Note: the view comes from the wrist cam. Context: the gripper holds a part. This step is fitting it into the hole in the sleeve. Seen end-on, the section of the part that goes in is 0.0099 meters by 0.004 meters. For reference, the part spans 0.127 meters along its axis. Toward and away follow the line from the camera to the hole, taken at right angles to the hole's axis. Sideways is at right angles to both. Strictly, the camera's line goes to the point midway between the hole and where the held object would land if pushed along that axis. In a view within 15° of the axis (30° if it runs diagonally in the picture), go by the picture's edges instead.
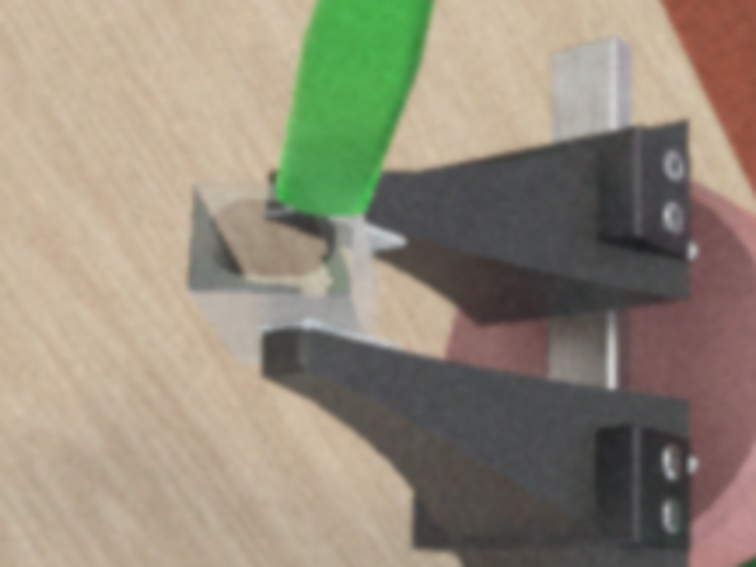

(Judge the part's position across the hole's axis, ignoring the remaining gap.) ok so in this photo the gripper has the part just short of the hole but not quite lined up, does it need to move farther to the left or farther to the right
farther to the left

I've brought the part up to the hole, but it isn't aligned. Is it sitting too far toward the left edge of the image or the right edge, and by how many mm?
The right edge, 6 mm

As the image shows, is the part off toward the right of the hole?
Yes

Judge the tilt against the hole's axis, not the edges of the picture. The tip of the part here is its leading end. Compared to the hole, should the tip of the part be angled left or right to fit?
Right.

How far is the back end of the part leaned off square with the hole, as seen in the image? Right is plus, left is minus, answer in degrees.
9°

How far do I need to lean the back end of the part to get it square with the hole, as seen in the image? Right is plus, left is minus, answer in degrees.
-9°

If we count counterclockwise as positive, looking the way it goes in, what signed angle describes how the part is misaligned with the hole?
-5°

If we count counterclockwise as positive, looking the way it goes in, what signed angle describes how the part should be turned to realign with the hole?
5°

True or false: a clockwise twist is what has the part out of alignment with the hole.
True

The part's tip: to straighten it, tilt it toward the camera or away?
Toward, by 5°.
